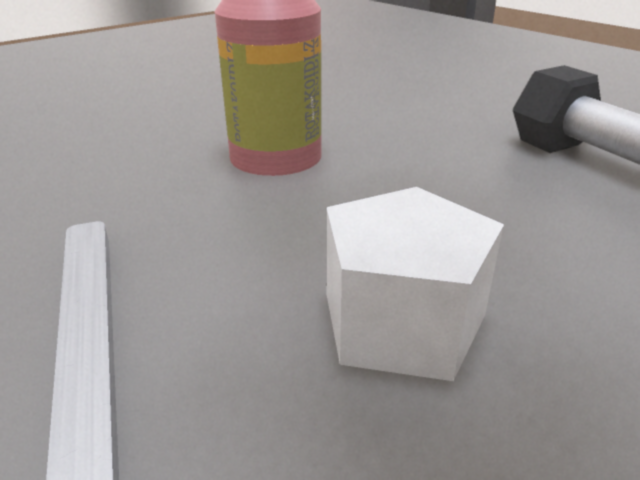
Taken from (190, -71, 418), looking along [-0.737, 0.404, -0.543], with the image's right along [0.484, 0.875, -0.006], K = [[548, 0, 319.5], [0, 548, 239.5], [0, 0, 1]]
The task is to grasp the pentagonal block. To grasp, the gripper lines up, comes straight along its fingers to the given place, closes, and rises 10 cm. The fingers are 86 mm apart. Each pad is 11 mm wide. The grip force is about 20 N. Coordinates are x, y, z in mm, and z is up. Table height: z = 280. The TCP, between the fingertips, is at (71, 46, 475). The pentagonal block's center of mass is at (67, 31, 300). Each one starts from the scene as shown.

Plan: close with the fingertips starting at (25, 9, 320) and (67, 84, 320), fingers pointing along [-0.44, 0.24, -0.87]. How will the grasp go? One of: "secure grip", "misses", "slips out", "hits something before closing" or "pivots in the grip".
slips out

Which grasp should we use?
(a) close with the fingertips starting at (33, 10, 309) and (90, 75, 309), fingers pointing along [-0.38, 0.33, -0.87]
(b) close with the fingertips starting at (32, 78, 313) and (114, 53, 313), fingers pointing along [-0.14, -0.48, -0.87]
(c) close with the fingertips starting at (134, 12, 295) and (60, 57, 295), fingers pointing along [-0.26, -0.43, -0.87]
(a)

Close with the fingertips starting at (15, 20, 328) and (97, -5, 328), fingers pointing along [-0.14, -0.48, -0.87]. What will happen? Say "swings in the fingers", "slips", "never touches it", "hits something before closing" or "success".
never touches it

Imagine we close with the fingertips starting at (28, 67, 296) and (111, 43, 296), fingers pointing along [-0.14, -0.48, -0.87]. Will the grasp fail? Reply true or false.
true

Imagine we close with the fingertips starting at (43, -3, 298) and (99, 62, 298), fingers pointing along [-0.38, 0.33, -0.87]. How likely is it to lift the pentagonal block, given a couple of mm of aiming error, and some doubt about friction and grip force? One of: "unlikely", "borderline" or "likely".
likely

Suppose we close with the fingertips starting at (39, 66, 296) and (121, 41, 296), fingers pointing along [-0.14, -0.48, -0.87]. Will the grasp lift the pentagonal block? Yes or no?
No

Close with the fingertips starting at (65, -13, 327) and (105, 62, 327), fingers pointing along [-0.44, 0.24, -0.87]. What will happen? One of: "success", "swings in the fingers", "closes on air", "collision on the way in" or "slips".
closes on air
